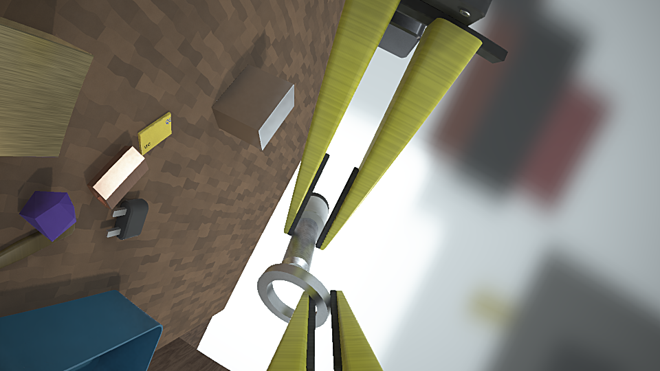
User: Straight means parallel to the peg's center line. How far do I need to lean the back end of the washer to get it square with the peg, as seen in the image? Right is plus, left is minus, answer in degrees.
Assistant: 16°
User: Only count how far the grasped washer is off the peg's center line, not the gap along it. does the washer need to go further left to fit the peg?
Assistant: yes
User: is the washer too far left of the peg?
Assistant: no
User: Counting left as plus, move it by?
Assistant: 3 mm
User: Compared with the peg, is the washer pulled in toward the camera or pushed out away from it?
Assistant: Pushed out
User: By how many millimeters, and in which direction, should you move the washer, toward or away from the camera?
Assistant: 6 mm toward the camera
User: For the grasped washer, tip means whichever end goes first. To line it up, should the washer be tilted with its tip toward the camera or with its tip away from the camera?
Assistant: Tilt it 18° with its tip away from the camera.
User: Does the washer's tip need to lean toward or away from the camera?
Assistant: It needs to lean away from the camera.
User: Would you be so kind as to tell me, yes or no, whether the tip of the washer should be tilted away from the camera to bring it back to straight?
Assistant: Yes
